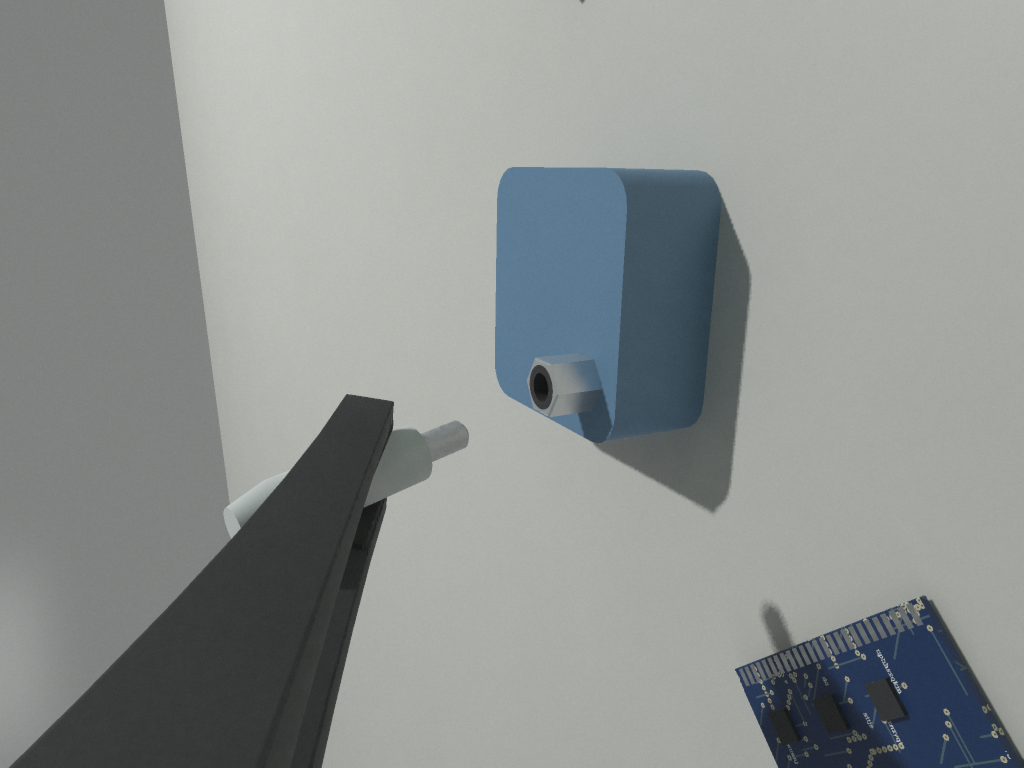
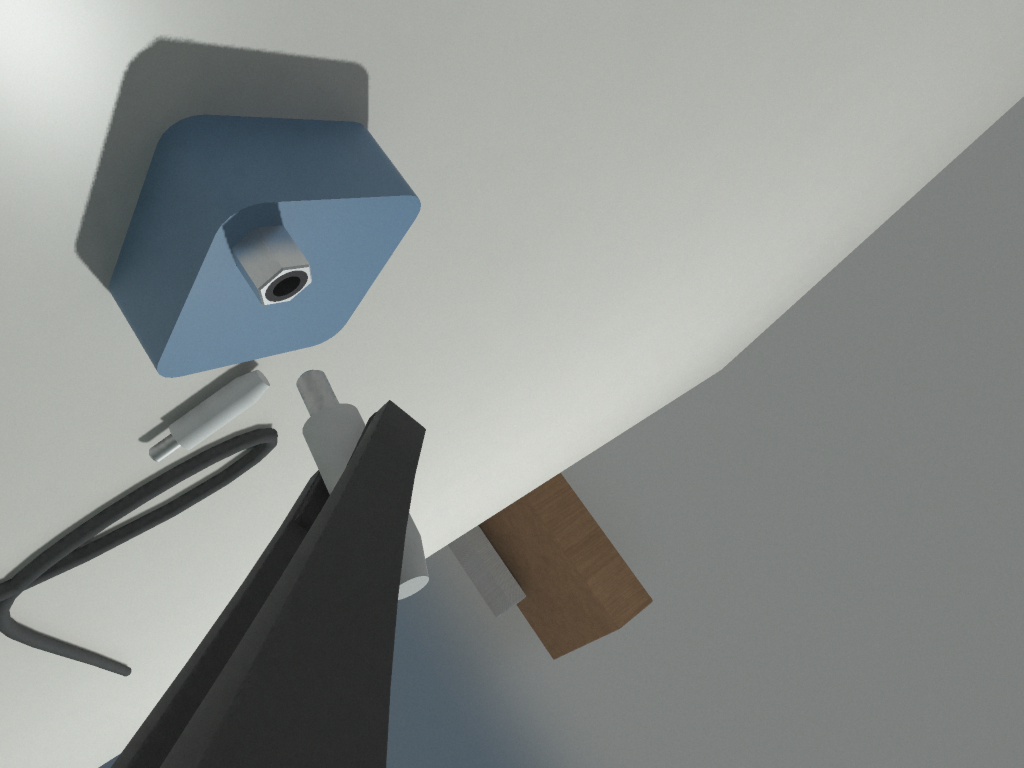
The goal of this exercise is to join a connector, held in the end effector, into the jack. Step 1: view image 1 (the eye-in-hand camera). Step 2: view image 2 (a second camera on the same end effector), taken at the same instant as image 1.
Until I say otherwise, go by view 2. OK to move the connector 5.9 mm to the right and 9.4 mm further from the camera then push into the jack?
No. Swing the connector's tail end 6 degrees to the right and 14 degrees further from the camera, pivoting on its leading end. Then make that move, and push it straight in.
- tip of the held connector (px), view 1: (462, 432)
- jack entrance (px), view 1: (541, 387)
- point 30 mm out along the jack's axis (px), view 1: (407, 404)
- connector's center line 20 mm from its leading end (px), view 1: (371, 470)
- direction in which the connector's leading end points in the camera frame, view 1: [0.74, -0.28, 0.62]
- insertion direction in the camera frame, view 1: [0.88, -0.11, 0.46]
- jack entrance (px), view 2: (286, 286)
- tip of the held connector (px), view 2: (309, 376)
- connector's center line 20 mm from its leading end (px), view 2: (350, 463)
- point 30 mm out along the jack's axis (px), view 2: (364, 403)
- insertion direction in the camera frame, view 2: [-0.57, -0.79, 0.23]
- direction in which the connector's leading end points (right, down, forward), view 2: [-0.47, -0.74, 0.48]
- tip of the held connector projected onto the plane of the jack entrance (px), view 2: (246, 281)
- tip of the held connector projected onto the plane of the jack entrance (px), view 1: (567, 416)
